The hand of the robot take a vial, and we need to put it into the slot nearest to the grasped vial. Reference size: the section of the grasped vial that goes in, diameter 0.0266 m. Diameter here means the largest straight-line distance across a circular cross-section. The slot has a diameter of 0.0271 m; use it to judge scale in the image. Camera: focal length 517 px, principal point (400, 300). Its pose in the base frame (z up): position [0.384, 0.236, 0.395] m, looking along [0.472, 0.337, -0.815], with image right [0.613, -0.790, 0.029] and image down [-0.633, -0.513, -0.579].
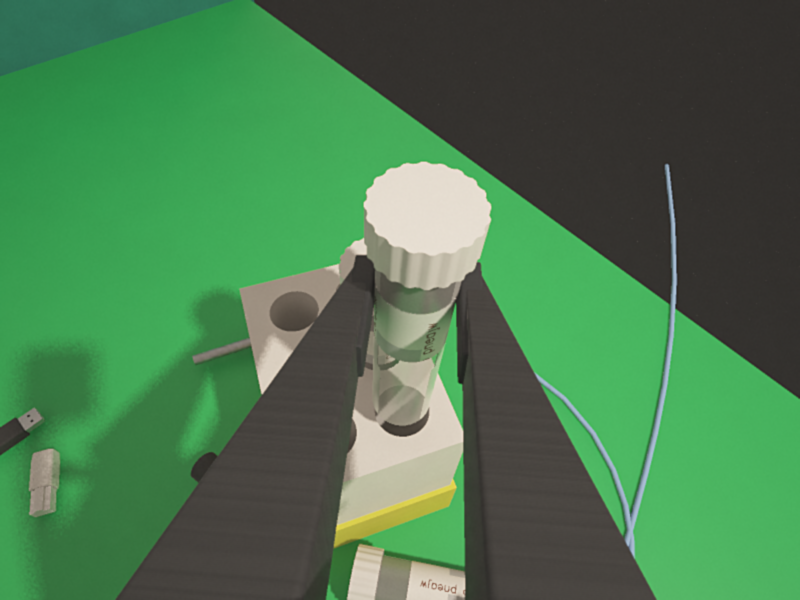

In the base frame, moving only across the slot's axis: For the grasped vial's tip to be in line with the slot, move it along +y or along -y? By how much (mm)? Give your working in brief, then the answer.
Move right ≈ 0.9 mm, along [0.55, -0.83, 0.00]
Move farther from the camera ≈ 2.1 mm, along [0.83, 0.55, 0.00]
y: 0.9 × -0.83 + 2.1 × 0.55 = 0.4 mm
=> +y, 0.4 mm

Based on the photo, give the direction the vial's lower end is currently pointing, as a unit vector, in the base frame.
[0.00, 0.03, -1.00]

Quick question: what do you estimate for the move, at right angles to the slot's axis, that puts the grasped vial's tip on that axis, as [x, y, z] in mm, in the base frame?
[2.2, 0.4, 0.0]

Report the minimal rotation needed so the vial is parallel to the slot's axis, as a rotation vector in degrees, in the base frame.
[-2, 0, 0]

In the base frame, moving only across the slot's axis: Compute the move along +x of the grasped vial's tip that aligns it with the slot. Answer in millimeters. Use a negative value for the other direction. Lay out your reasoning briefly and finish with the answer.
Move right ≈ 0.9 mm, along [0.55, -0.83, 0.00]
Move farther from the camera ≈ 2.1 mm, along [0.83, 0.55, 0.00]
x: 0.9 × 0.55 + 2.1 × 0.83 = 2.2 mm
=> 2.2

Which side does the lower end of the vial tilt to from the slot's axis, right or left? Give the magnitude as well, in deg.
left, 2 degrees

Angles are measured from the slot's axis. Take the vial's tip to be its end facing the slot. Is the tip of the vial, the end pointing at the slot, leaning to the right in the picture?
No

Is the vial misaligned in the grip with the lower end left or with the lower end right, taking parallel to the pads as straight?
left

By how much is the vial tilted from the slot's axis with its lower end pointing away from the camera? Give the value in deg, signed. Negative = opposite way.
1

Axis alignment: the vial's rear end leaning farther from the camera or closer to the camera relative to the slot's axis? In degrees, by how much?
closer, 1 degree

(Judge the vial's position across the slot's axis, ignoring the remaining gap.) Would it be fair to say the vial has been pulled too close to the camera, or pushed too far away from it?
pulled

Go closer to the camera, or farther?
Farther.

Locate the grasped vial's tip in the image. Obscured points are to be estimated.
(401, 398)

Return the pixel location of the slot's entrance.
(402, 410)

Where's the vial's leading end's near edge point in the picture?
(399, 423)

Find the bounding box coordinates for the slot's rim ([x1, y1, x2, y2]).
[374, 385, 429, 436]

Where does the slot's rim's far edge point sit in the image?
(404, 385)

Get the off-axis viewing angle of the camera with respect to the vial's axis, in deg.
23 degrees

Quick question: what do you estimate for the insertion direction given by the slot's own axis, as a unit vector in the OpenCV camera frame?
[-0.03, 0.58, 0.81]

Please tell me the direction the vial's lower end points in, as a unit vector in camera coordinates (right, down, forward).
[-0.05, 0.56, 0.83]

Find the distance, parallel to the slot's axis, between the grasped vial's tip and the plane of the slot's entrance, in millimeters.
18.2 mm

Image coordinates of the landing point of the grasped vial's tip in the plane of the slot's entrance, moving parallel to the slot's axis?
(400, 414)
